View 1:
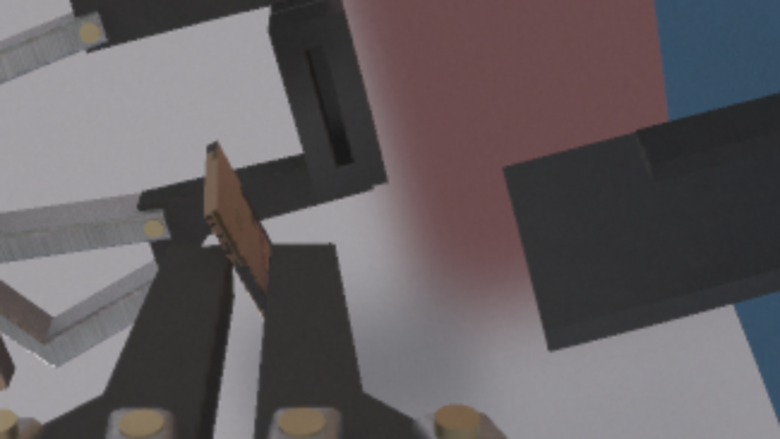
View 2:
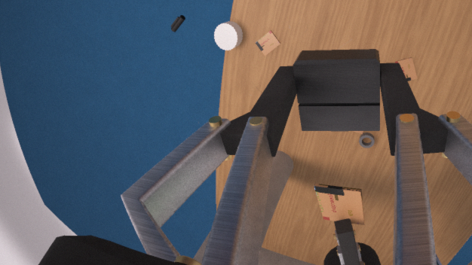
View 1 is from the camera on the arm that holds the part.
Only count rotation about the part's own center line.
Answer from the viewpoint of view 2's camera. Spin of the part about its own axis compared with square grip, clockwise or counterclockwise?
Clockwise
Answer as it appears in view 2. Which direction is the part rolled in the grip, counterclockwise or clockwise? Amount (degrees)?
24° clockwise
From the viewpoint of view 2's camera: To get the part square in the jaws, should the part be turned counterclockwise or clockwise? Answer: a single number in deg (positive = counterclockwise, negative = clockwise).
24
